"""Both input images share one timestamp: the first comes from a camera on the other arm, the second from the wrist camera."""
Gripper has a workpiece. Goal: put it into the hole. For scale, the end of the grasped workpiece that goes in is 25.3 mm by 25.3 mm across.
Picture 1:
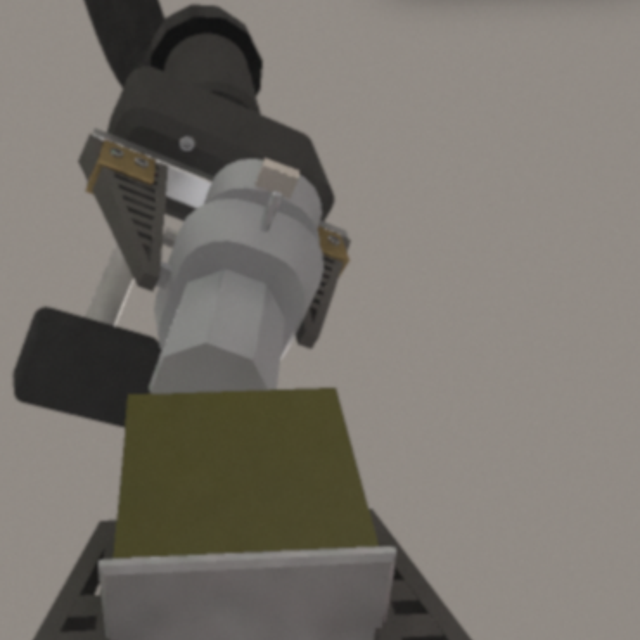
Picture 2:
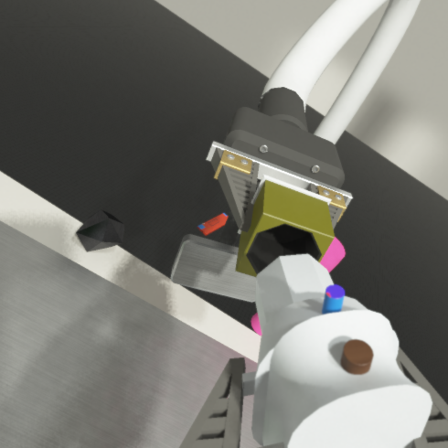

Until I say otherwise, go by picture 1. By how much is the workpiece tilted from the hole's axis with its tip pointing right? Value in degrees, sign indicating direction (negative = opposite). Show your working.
Tip at [210, 394]
50 mm back along its center line: [240, 273]
If it were straight, that would be at [203, 264]
The difference has a component of 35.4 px right
At about 3.7 px/mm, that's 35.4 / 3.7 = 9.6 mm
Its back end leans asin(9.6 / 50) = 11° that way, so its tip points left
Answer: -11
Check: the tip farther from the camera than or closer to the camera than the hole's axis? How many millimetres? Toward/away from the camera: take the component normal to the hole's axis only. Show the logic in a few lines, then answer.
Picture 1: tip at [210, 394], hole at [231, 464]
Picture 2: tip at [290, 281], hole at [284, 255]
Let g be the gap along the axis, d the offset away from picture 1's camera, and s the offset to the right in picture 1
s ≈ -3.1 mm
In picture 1 it looks 14.1 mm out along the axis: 0.74 g - 0.68 d - 0.01 s = 14.1
In picture 2 it looks 2.1 mm across the axis (right is positive): 0.45 d + 0.89 s = 2.1
Solving: g = 28.9 mm, d = 10.8 mm
Answer: 10.8 mm farther
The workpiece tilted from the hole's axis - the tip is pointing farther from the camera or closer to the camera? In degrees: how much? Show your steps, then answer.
Tip at [210, 394]
50 mm back along its center line: [240, 273]
If it were straight, that would be at [203, 264]
The difference has a component of 9.6 px farther from the camera
At about 3.11 px/mm, that's 9.6 / 3.11 = 3.1 mm
Its back end leans asin(3.1 / 50) = 4° that way, so its tip points closer to the camera
Answer: 4° closer
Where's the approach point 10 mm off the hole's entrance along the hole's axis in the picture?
[228, 421]
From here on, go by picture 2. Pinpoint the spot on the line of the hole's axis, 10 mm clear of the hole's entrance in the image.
[284, 270]
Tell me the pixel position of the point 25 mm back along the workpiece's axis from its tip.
[308, 339]
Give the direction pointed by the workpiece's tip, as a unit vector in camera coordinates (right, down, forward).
[-0.27, -0.47, 0.84]
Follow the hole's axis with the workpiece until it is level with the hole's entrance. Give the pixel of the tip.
[288, 233]
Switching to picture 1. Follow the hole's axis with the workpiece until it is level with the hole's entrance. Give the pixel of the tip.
[216, 511]
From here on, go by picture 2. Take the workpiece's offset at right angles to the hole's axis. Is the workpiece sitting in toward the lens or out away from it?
in
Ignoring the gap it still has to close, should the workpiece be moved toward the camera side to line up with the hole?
No
